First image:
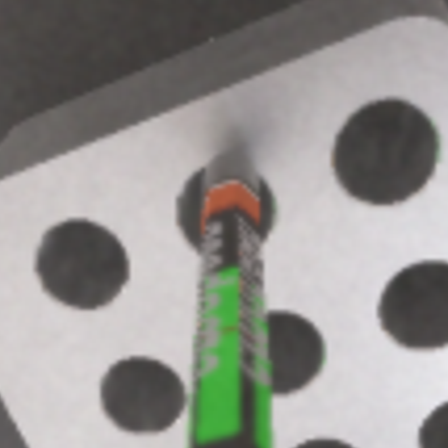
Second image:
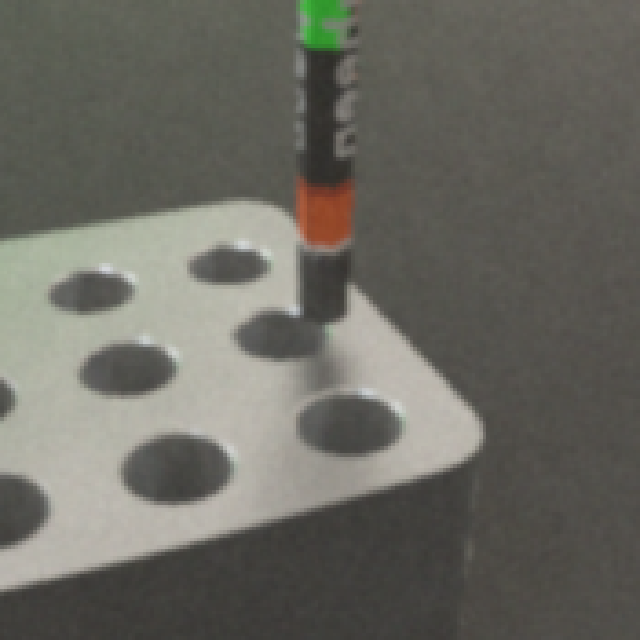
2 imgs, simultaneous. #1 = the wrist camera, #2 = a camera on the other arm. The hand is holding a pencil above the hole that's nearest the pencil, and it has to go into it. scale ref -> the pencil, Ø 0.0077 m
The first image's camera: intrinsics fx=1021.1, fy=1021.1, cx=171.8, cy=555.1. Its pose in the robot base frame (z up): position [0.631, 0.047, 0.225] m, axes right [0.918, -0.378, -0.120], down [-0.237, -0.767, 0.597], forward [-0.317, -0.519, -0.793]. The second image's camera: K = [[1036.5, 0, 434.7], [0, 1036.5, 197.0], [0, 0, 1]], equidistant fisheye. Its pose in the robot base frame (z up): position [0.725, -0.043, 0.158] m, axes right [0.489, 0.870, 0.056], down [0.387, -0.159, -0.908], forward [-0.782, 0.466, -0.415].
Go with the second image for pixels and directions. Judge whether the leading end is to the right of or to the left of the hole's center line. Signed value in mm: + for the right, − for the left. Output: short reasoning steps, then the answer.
Leading end at x=323, y=315, hole at x=281, y=333
Gap along the axis ≈ 3.5 mm
Pushed straight in, it lands at x=323, y=335
Its miss has a component of 41.7 px to the right
Scale that way ≈ 6.72 px/mm
Offset = 41.7 / 6.72 = 6.2 mm
Final answer: 6.2

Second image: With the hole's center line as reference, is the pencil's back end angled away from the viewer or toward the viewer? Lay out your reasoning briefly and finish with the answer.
If it were straight, the pencil would be seen about 59° from end-on
It's seen about 55° from end-on
Its back end leans 59 - 55 = 4° toward the viewer, so its leading end points away from the viewer
Final answer: Toward
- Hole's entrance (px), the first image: x=226, y=213
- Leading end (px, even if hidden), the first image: x=230, y=177
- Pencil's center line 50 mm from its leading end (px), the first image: x=229, y=329
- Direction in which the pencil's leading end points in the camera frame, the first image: [0.05, -0.60, 0.80]
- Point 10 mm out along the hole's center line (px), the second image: x=280, y=274
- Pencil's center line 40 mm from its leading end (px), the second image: x=327, y=59
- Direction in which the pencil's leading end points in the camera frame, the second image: [-0.07, 0.88, 0.48]
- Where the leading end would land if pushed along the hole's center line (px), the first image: x=232, y=170
